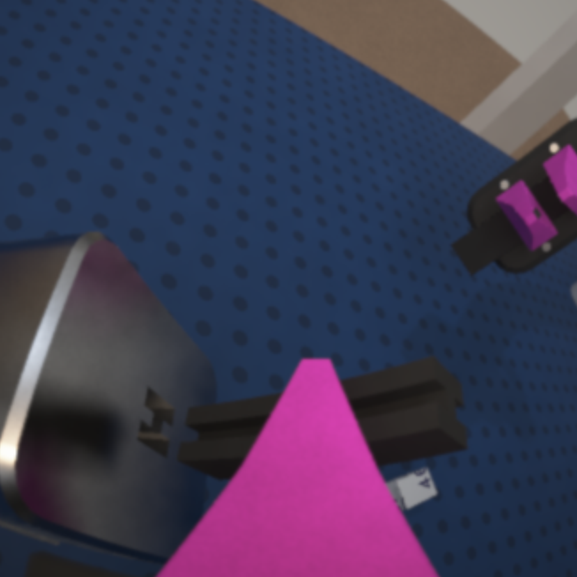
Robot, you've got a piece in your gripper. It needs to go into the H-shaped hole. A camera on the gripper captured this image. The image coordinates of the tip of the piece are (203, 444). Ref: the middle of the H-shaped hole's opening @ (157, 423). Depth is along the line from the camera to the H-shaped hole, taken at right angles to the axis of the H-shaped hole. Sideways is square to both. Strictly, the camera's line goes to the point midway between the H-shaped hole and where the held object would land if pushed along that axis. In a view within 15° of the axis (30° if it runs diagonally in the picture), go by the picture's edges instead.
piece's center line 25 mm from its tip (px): (297, 434)
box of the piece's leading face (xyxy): [177, 407, 226, 479]
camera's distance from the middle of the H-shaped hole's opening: 12.2 cm
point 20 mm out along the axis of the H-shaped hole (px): (237, 425)
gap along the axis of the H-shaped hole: 12.4 mm
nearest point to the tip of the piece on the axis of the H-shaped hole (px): (205, 425)
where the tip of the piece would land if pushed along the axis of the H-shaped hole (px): (154, 441)
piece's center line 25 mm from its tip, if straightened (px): (315, 444)
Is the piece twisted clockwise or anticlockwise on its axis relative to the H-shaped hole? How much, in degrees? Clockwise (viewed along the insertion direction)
4 deg clockwise
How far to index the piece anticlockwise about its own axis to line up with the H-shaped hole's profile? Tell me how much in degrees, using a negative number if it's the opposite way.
4
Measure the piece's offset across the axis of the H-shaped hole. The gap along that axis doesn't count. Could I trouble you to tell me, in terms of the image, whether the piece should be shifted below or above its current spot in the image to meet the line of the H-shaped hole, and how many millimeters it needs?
Above, 4.4 mm
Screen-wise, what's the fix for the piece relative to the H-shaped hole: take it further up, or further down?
Take it further up on the screen.
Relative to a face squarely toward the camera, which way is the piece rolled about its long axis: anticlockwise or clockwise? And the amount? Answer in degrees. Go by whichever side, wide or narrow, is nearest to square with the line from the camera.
25 deg clockwise
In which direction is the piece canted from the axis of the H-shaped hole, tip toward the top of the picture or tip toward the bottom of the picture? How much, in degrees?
5 deg down
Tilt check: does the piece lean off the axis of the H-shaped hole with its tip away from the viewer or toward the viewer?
away
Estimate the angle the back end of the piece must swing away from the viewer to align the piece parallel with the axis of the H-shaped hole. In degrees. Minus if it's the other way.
19
